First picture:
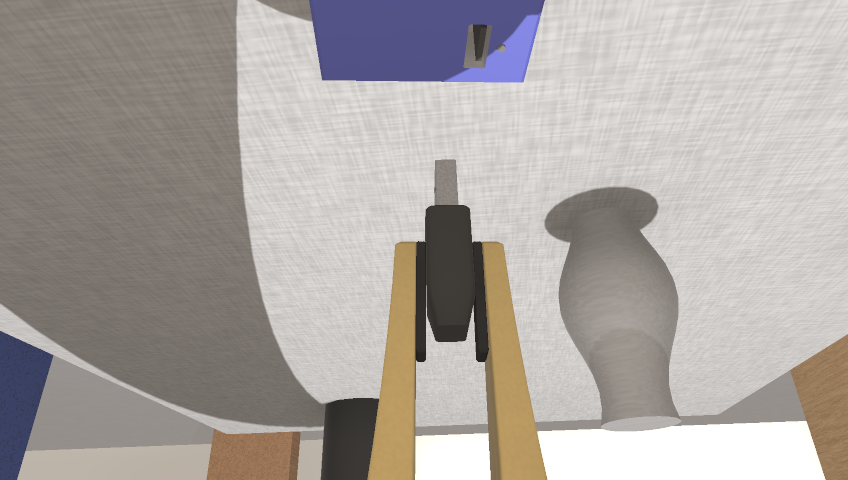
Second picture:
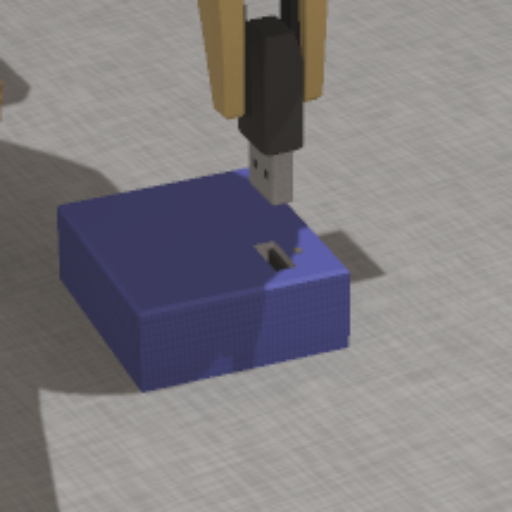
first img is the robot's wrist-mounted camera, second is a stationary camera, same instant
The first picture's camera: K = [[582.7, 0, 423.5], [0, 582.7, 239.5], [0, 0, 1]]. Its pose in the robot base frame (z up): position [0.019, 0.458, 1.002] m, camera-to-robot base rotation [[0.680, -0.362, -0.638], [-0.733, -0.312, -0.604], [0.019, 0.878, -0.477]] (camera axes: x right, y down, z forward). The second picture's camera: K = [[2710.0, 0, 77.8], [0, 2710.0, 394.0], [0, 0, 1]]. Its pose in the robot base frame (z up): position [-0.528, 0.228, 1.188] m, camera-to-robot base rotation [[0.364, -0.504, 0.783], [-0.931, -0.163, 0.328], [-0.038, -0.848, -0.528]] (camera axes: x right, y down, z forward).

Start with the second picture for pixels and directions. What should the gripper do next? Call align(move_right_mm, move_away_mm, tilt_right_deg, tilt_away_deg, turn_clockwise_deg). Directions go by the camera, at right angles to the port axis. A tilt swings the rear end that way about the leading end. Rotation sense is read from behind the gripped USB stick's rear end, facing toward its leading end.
align(0.9, 16.2, 0, 0, 2)
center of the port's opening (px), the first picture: [477, 47]
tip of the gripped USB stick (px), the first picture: [444, 175]
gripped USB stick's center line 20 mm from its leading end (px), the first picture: [448, 255]
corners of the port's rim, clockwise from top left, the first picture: [469, 24], [492, 24], [484, 68], [463, 68]
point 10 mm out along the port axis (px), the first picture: [480, 81]
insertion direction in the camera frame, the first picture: [-0.02, -0.88, 0.48]
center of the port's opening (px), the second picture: [275, 256]
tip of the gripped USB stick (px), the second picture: [270, 191]
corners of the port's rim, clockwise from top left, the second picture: [253, 245], [274, 241], [297, 266], [275, 271]
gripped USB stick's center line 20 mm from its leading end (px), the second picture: [270, 103]
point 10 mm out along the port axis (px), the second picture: [275, 215]
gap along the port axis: 24.1 mm
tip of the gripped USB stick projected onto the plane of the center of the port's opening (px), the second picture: [270, 293]
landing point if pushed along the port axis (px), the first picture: [441, 93]

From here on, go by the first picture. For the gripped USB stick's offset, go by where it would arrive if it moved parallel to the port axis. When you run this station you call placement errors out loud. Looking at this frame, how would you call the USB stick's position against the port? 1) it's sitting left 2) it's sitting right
1

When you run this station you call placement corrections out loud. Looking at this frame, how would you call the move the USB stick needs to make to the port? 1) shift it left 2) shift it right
2
